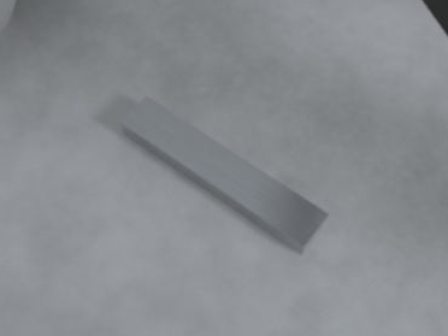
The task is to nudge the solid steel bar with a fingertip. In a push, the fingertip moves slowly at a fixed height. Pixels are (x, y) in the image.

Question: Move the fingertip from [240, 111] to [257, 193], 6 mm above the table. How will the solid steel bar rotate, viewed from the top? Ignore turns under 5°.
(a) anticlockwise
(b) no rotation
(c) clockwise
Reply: c
